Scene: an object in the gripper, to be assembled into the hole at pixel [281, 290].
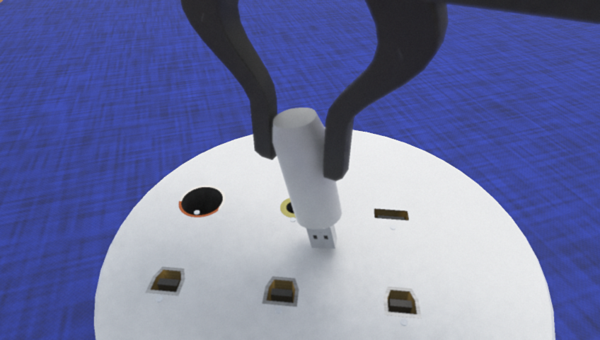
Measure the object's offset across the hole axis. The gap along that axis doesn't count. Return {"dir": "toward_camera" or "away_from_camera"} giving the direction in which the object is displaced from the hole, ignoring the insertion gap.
{"dir": "away_from_camera"}

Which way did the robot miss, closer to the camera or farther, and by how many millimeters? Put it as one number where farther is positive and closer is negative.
+18.0 mm

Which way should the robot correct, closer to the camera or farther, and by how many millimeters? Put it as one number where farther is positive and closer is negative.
-18.0 mm

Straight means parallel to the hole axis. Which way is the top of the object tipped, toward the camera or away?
away

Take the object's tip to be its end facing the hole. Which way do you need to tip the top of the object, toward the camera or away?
toward

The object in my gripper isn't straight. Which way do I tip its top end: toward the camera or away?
Toward the camera.

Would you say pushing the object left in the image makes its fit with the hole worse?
No

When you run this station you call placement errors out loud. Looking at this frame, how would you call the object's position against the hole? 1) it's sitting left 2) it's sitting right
2

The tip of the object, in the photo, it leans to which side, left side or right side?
right

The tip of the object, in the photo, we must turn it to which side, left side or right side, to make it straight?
left

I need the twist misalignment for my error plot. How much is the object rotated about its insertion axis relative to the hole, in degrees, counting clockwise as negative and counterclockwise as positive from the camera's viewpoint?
-6.6°
